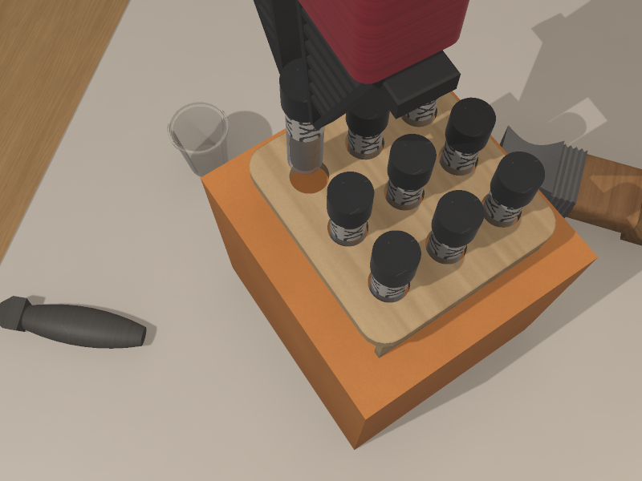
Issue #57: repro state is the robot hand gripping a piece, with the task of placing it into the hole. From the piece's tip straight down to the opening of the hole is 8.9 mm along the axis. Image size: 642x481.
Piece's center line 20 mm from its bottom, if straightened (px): (303, 131)
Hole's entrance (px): (309, 175)
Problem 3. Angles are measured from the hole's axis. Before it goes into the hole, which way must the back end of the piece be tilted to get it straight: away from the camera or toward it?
The back end must be tilted 2° away from the camera.
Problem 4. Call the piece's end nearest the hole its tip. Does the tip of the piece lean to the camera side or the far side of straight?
It leans to the far side, by 2°.
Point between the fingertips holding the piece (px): (305, 97)
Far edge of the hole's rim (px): (308, 158)
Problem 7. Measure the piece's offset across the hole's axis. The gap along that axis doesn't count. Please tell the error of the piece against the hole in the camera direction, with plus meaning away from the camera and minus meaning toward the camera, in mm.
+2.1 mm
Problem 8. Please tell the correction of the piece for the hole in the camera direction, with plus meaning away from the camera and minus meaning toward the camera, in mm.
-2.1 mm
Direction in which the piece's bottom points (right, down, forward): [-0.02, 0.35, 0.94]
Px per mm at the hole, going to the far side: 2.4
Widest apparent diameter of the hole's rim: 40 px
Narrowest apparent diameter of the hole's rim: 35 px
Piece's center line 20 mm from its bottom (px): (305, 133)
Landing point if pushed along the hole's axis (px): (305, 171)
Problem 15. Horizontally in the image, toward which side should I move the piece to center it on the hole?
The right.
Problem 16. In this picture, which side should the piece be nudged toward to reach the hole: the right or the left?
It should be nudged toward the right.
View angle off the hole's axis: 27 deg
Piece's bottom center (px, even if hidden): (305, 159)
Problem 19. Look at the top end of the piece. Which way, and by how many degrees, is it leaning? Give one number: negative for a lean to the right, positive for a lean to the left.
-2°
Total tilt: 2 deg
